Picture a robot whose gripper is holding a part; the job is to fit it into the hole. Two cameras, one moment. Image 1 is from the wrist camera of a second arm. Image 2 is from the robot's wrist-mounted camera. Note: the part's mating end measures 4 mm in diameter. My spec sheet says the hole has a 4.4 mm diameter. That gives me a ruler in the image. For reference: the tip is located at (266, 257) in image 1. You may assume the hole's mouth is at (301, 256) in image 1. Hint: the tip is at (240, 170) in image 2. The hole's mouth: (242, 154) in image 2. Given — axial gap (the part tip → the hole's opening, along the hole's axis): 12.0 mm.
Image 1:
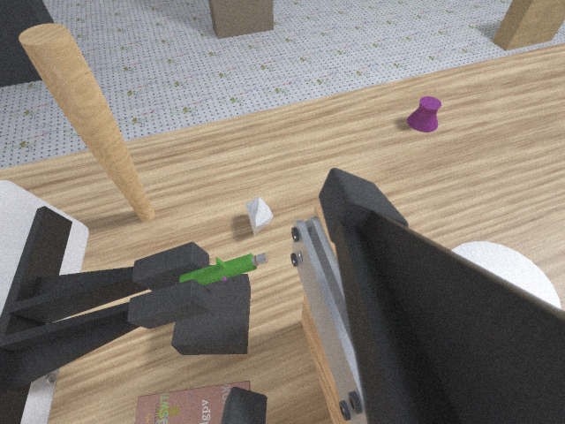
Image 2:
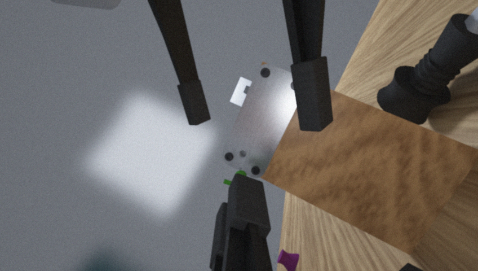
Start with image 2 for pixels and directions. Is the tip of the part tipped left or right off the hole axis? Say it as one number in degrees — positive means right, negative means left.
-15
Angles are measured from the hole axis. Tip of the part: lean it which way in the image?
Right
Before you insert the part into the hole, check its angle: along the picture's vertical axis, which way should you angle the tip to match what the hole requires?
Down
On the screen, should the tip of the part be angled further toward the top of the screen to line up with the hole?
No
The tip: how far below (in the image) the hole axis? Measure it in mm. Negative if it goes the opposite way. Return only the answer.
7
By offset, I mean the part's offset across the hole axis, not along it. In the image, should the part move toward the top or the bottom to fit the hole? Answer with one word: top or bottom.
top
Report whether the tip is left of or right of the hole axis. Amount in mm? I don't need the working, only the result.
Right, 2 mm
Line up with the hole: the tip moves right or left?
Left
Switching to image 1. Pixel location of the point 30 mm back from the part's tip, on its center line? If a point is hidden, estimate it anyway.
(197, 278)
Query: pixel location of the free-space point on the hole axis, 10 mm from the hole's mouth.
(275, 262)
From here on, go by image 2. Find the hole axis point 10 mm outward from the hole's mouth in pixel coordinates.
(238, 157)
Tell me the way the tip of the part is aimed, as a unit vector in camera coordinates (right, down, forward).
[0.00, -0.37, 0.93]
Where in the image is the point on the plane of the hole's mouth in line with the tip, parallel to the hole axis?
(245, 165)
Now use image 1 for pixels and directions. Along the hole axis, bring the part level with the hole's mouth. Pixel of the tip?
(296, 250)
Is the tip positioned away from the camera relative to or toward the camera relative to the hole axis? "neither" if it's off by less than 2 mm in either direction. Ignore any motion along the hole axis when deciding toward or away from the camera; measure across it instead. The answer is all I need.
Away
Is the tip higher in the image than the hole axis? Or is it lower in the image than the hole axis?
Higher
